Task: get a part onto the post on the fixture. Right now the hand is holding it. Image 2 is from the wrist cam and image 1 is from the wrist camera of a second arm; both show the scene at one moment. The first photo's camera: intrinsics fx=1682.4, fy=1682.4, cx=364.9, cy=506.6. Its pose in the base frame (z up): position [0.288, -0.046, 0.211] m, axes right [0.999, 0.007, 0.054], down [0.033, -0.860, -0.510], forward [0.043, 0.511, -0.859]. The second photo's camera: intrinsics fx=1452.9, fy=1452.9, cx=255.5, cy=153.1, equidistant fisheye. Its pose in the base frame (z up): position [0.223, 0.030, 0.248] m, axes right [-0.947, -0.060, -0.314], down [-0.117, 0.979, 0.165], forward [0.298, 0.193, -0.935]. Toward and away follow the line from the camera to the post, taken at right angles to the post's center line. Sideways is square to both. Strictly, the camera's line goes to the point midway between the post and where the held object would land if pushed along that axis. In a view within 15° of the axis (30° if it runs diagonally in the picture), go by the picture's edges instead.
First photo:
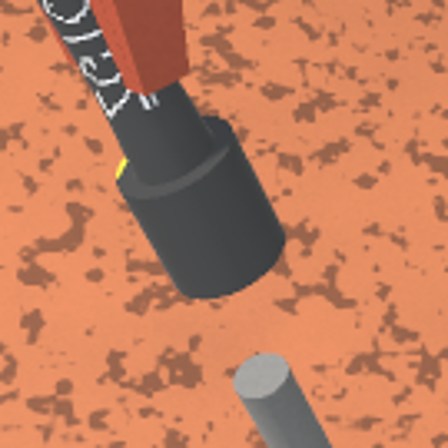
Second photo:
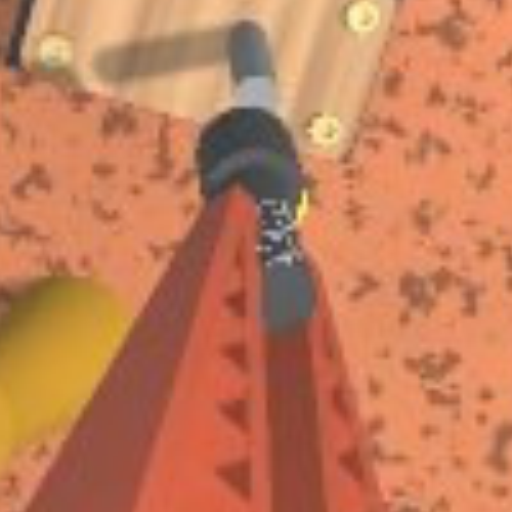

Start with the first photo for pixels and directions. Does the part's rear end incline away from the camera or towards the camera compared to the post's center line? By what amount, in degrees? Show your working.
Leading end at (230, 259)
20 mm back along its center line: (145, 103)
If it were straight, that would be at (154, 117)
The difference has a component of 18.0 px away from the camera
At about 6.18 px/mm, that's 18.0 / 6.18 = 2.9 mm
Its rear end leans asin(2.9 / 20) = 8° that way, so its leading end points towards the camera
Answer: away, 8°
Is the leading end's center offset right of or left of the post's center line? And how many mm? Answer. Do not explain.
right, 3.2 mm
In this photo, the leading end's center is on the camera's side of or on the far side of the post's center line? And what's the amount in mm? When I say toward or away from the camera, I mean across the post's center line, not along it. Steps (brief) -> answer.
The first photo: leading end at (230, 259), post at (260, 375)
The second photo: leading end at (244, 151), post at (257, 98)
Let g be the gap along the axis, d the offset away from the first photo's camera, and s the offset to the right in the first photo
s ≈ 3.2 mm
In the first photo it looks 12.1 mm out along the axis: 0.71 g + 0.7 d - 0.01 s = 12.1
In the second photo it looks 6.5 mm out along the axis: 0.25 g + 0.94 d + 0.21 s = 6.5
Solving: g = 14.9 mm, d = 2.2 mm
Answer: far side, 2.2 mm
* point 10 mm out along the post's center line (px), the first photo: (227, 316)
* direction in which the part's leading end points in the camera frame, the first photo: [0.36, 0.65, 0.67]
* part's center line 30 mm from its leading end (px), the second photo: (269, 262)
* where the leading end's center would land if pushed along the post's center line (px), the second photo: (241, 121)
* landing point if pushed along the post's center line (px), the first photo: (279, 349)
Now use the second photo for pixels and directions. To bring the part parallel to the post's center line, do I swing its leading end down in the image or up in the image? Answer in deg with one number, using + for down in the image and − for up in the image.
+8
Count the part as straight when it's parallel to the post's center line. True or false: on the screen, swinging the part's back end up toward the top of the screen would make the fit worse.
False
